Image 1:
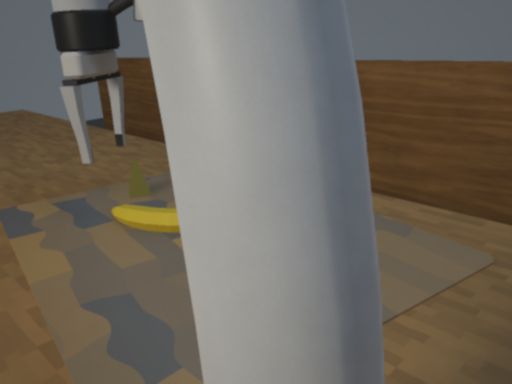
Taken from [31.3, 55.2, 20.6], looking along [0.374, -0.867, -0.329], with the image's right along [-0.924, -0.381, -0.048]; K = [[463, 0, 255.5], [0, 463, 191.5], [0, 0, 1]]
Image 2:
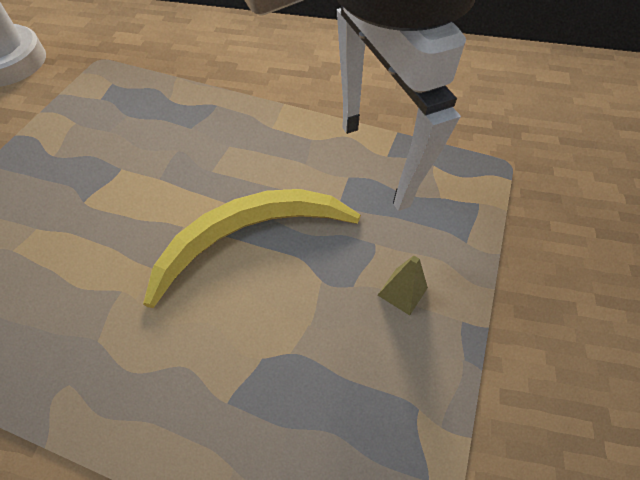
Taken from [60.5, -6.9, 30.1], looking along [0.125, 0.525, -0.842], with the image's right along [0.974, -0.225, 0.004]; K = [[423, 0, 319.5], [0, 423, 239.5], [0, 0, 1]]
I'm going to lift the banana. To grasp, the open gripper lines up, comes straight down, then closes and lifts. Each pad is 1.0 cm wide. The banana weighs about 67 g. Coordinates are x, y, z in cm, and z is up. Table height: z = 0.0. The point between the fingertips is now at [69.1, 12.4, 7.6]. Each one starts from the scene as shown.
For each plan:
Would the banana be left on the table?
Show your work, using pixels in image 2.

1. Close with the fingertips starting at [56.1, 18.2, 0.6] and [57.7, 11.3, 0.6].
Open fingertips: [206, 195] and [233, 258]
Their height above the table: 0.6 cm
Way in: clear.
The fingers overlap it by 1.7 cm from their tips.
Width at the pads: 2.7 cm
Once gripped, the pads press on it head-on.
Weight: about 67 g
Center of mass: [244, 223], 2.1 cm horizontally from the middle of where it's gripped
The pads can hold that.
Answer: No

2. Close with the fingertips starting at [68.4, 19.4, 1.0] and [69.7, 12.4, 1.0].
Open fingertips: [337, 160] and [373, 217]
Their height above the table: 1.0 cm
Way in: clear.
Between the pads: nothing. They close 0.7 cm to the side of it.
Answer: Yes

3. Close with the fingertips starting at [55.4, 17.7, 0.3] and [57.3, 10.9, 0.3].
Open fingertips: [199, 203] and [229, 265]
Their height above the table: 0.3 cm
Way in: clear.
The fingers overlap it by 2.0 cm from their tips.
Width at the pads: 2.8 cm
Once gripped, the pads press on it about 10° from head-on.
Weight: about 67 g
Center of mass: [244, 223], 2.7 cm horizontally from the middle of where it's gripped
The pads can hold that.
Answer: No

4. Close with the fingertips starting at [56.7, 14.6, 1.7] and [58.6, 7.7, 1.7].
Open fingertips: [214, 220] and [248, 289]
Their height above the table: 1.7 cm
Way in: a finger hits the banana at [217, 213].
Answer: Yes

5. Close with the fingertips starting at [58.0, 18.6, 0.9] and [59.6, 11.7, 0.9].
Open fingertips: [226, 186] and [255, 247]
Their height above the table: 0.9 cm
Way in: clear.
The fingers overlap it by 1.4 cm from their tips.
Width at the pads: 2.6 cm
Once gripped, the pads press on it head-on.
Weight: about 67 g
Center of mass: [244, 223], 1.1 cm horizontally from the middle of where it's gripped
The pads can hold that.
Answer: No
